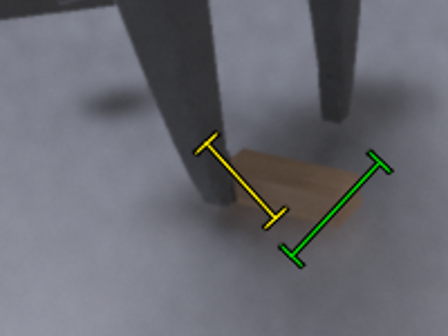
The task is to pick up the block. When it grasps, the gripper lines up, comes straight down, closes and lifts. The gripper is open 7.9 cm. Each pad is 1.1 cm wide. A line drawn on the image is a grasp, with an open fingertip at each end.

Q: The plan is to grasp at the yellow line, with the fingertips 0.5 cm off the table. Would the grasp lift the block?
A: No.
